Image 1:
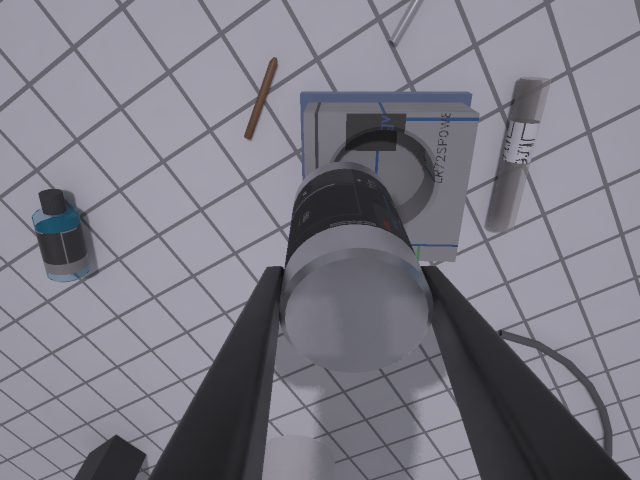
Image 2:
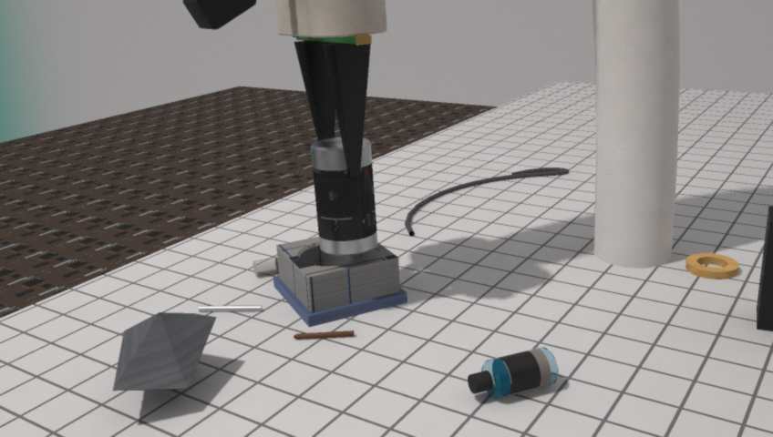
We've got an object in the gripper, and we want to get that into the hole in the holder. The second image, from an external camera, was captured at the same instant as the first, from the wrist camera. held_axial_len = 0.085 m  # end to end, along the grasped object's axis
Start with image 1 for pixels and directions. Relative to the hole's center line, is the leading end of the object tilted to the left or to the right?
Left
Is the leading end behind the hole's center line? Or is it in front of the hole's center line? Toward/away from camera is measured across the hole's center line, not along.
Behind
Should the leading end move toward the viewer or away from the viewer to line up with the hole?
Toward
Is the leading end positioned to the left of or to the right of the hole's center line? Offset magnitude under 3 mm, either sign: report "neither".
Left
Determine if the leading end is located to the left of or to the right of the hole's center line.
Left
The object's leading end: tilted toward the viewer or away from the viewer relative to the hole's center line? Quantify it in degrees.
1° toward
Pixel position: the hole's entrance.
(381, 184)
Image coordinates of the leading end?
(342, 207)
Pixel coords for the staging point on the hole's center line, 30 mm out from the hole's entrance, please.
(387, 208)
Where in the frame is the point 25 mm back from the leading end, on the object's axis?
(345, 230)
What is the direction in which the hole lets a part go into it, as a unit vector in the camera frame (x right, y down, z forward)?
[0.05, -0.46, 0.89]
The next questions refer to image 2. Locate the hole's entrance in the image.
(331, 252)
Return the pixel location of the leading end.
(349, 247)
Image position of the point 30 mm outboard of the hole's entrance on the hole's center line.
(328, 218)
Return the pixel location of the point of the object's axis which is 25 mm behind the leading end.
(346, 217)
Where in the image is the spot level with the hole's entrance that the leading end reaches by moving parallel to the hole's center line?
(349, 258)
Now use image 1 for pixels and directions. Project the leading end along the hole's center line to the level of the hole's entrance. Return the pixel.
(342, 199)
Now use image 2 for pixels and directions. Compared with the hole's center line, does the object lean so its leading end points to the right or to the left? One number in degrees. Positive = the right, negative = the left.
1
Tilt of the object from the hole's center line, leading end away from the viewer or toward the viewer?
Toward
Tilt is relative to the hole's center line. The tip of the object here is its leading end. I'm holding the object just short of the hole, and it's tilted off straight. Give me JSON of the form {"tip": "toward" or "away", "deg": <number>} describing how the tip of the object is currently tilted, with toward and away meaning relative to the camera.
{"tip": "toward", "deg": 3}
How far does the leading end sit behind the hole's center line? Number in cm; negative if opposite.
-1.49
